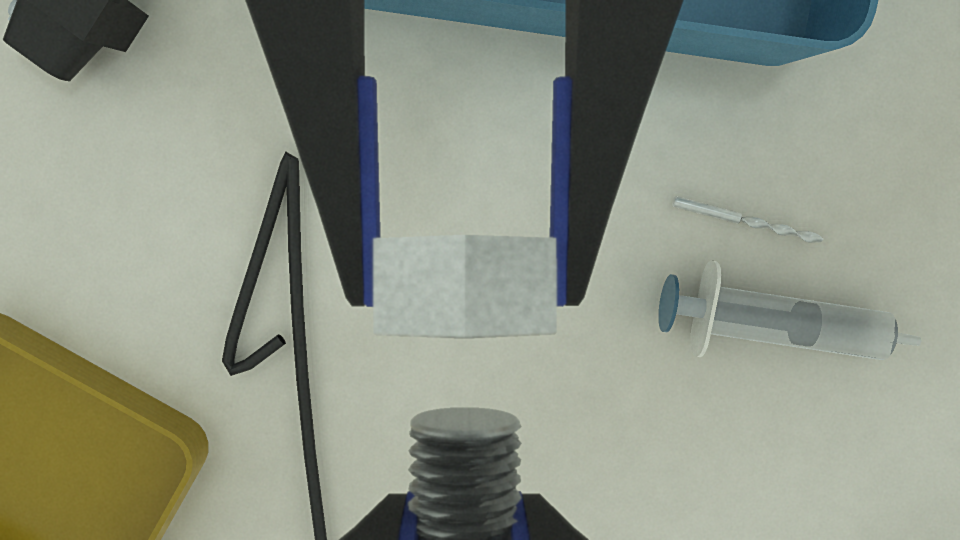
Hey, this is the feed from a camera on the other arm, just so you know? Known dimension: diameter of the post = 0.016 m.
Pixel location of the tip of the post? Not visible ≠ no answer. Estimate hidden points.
(465, 418)
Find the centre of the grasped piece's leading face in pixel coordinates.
(465, 331)
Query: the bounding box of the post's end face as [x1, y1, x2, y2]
[413, 407, 516, 430]
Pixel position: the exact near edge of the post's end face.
(465, 430)
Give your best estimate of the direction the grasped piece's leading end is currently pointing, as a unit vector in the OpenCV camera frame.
[0.00, 1.00, -0.02]
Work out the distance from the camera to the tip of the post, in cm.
11.0 cm
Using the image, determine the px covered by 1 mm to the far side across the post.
1.6
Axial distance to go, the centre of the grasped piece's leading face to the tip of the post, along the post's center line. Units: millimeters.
11 mm
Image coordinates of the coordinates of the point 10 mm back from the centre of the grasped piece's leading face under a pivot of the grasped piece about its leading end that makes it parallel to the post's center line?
(465, 265)
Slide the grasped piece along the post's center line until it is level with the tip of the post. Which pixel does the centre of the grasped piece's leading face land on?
(464, 406)
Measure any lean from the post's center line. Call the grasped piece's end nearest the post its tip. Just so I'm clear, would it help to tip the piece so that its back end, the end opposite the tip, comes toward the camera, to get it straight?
Yes
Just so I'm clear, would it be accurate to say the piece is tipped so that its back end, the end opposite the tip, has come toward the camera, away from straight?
No
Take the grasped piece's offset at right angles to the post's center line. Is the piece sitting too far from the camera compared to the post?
Yes
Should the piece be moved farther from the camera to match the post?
No
